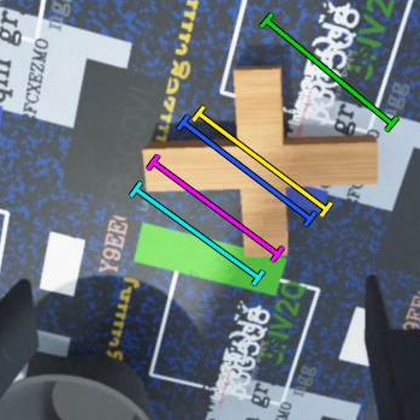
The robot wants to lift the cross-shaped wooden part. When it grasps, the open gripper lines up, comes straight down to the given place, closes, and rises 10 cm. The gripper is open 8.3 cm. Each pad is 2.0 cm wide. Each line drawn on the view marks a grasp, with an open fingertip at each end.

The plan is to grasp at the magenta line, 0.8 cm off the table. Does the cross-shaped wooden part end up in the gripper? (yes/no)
no
